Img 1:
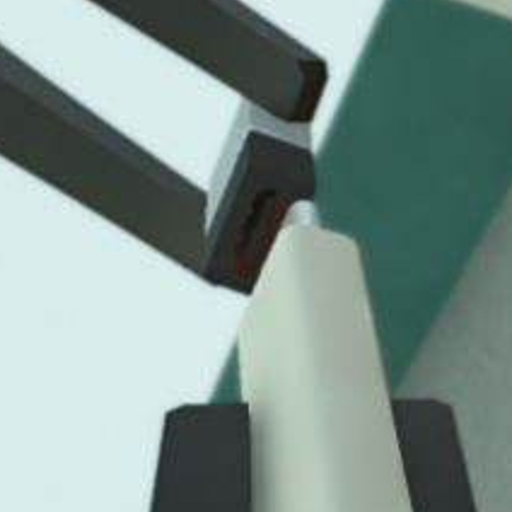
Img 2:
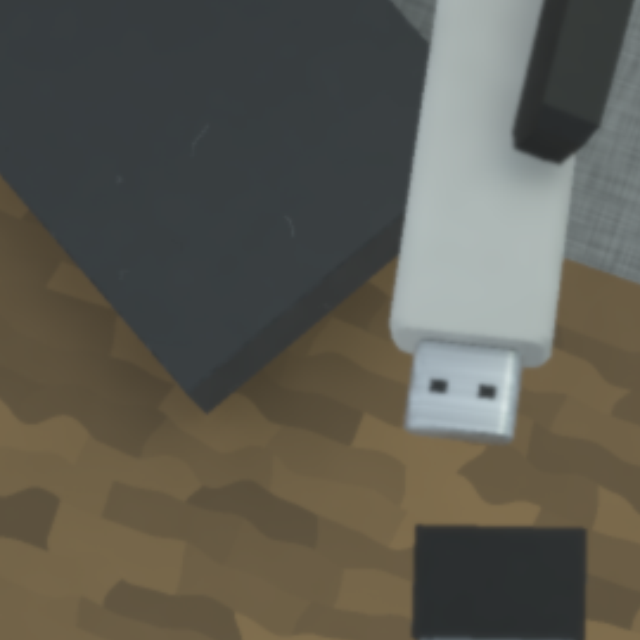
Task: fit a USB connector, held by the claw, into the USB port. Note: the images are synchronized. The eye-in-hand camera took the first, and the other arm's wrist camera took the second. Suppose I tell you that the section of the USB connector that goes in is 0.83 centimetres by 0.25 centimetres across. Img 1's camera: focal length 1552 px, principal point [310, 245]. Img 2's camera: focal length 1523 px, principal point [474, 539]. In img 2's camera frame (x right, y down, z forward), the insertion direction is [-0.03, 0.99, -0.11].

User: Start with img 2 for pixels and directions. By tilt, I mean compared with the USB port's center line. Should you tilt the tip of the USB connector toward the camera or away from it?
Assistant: away
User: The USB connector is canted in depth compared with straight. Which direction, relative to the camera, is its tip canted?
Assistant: Toward the camera
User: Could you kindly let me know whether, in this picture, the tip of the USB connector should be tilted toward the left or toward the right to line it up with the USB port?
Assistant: The tip should be tilted toward the right.
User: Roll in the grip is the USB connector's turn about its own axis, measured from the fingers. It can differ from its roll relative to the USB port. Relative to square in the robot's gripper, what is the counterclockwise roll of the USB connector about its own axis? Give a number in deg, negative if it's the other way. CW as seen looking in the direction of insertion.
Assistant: -22
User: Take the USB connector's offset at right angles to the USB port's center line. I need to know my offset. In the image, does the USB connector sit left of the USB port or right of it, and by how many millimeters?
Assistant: Left of it, 3 mm
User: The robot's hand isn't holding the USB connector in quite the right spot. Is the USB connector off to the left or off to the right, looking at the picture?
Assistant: It's off to the left.
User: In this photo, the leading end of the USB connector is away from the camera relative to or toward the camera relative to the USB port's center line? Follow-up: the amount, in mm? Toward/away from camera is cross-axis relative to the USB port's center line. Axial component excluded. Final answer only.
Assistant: Away, 2 mm
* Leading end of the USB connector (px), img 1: [289, 240]
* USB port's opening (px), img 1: [258, 234]
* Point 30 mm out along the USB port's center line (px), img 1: [259, 411]
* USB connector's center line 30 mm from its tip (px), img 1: [322, 479]
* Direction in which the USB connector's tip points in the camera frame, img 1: [-0.09, -0.54, 0.84]
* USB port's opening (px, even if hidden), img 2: [501, 531]
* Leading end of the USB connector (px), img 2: [457, 436]
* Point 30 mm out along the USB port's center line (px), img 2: [510, 135]
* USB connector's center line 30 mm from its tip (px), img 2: [507, 71]
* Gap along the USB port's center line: 7 mm
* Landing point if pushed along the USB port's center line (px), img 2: [455, 532]
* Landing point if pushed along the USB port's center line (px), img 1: [288, 205]
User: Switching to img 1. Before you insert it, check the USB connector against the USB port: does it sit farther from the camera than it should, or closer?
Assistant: Closer
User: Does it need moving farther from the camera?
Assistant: Yes.
